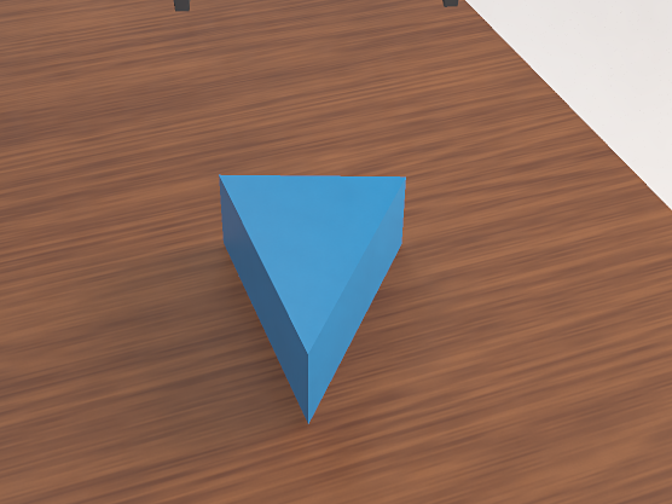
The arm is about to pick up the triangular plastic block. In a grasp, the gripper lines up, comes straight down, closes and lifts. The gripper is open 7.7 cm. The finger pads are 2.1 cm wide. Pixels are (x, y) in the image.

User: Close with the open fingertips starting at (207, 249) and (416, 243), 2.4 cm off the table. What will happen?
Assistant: It's held firmly, and lifts cleanly.
